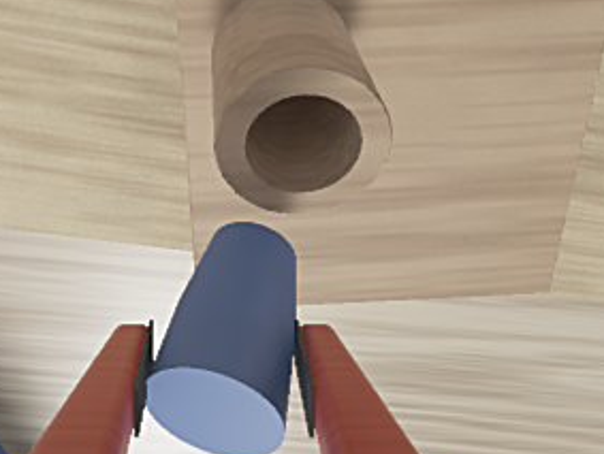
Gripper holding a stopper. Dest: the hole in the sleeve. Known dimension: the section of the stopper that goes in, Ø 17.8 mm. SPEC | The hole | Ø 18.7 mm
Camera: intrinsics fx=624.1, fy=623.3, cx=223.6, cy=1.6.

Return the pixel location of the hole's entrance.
(303, 145)

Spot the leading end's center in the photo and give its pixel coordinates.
(253, 253)

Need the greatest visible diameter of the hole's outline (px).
118 px

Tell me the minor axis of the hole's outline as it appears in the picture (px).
97 px

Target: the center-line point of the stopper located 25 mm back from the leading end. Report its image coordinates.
(213, 410)

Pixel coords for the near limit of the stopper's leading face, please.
(246, 221)

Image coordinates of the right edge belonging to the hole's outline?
(362, 136)

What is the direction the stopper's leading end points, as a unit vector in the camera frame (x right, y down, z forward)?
[0.25, -0.47, 0.85]

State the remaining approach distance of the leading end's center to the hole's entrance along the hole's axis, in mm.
4 mm

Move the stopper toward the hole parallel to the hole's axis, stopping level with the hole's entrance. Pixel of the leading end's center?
(251, 235)

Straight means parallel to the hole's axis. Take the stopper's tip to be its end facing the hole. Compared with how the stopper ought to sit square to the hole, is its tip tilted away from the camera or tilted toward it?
Toward it

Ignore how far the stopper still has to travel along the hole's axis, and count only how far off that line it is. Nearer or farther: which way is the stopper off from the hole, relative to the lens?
Farther

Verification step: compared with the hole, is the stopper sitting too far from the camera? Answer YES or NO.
YES

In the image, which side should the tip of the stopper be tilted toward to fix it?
Left

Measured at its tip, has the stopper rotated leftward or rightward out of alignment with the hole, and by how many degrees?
Rightward, 17°

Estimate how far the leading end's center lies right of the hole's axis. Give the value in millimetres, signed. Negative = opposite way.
-11

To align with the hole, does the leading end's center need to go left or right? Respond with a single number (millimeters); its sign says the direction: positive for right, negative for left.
11
